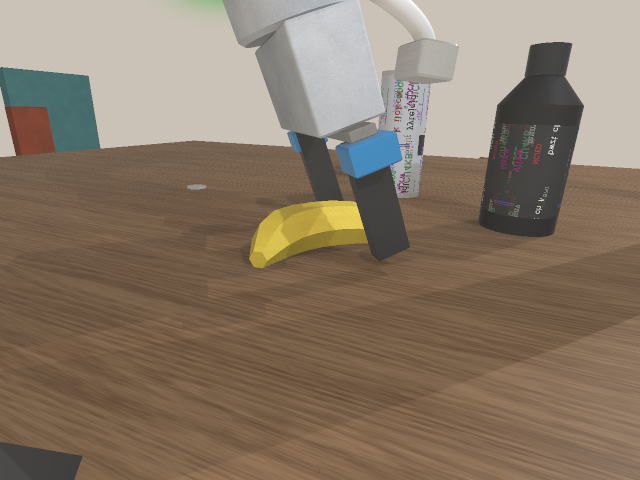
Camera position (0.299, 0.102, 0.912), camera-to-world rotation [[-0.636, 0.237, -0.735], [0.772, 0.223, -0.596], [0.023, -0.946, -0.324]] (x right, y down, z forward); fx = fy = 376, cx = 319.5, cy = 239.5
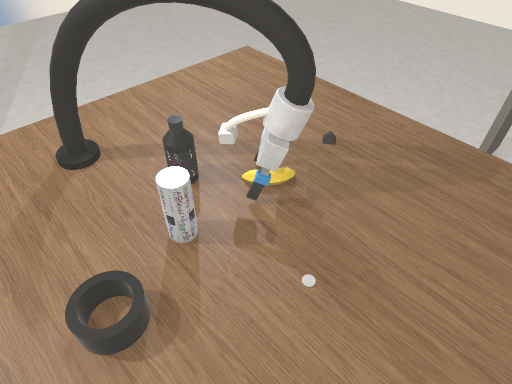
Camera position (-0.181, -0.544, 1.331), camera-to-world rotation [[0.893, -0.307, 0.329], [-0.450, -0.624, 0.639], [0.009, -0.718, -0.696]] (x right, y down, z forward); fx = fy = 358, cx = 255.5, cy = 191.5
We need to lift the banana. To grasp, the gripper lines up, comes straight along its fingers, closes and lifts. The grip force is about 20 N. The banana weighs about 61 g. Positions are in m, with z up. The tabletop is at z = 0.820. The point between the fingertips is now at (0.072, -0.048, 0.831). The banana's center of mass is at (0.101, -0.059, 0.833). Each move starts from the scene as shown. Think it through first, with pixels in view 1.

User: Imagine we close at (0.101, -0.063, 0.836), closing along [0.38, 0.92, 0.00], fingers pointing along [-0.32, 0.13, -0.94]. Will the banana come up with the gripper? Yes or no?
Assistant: Open fingertips: (286, 206) and (354, 245)
Their height above the table: 0.016 m
Way in: clear.
The fingers overlap it by 0.018 m from their tips.
Width at the pads: 0.034 m
Once gripped, the pads press on it about 20° from head-on.
Weight: about 61 g
Center of mass: (320, 227)
The pads can hold that.
Answer: Yes

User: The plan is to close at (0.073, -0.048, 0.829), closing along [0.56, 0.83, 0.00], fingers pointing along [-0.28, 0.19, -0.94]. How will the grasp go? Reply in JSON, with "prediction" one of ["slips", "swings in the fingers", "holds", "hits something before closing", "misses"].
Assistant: Open fingertips: (332, 210) and (385, 251)
Their height above the table: 0.009 m
Way in: clear.
The fingers overlap it by 0.025 m from their tips.
Width at the pads: 0.032 m
Once gripped, the pads press on it head-on.
Weight: about 61 g
Center of mass: (320, 227)
The pads can hold that.
Answer: {"prediction": "holds"}
